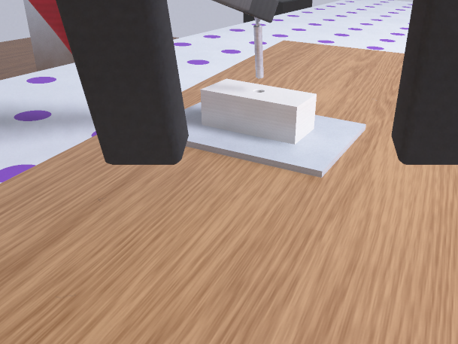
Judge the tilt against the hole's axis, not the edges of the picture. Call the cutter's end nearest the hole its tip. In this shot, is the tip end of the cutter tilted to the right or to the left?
It's tilted to the right.
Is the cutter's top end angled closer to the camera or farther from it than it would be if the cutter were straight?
It's angled closer to the camera.
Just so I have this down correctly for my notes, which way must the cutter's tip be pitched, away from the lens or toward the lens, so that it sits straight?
Toward
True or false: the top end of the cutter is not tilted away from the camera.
True
